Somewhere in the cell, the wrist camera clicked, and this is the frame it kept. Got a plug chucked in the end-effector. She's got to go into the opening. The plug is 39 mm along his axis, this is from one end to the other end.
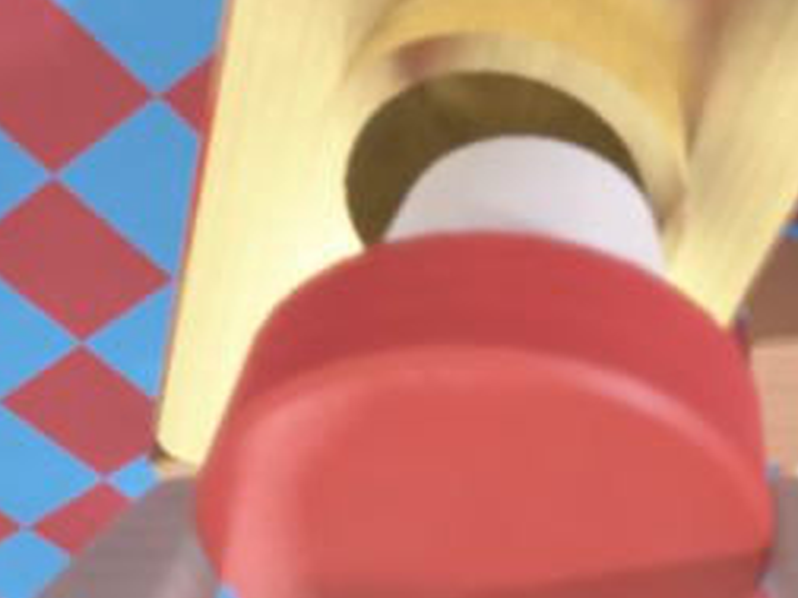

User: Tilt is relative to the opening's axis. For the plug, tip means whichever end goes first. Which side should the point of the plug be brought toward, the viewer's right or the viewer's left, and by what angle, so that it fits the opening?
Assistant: The viewer's right, 2°

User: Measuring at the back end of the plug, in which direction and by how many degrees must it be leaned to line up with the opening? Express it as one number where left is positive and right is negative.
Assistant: +2°

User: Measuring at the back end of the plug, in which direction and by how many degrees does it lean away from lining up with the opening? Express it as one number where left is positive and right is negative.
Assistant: -2°

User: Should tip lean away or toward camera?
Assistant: away

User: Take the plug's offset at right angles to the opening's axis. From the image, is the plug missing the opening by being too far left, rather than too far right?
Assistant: No

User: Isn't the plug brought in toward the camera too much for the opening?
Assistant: No

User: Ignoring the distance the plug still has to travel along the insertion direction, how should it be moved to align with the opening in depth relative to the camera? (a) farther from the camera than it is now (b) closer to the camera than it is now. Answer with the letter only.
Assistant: b

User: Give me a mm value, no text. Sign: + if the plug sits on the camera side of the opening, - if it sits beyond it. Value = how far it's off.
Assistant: -1.1
